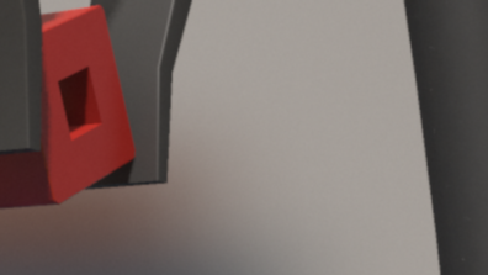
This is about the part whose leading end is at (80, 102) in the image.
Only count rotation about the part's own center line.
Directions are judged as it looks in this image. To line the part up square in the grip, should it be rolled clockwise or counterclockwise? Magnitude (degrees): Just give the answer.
Clockwise, 25°
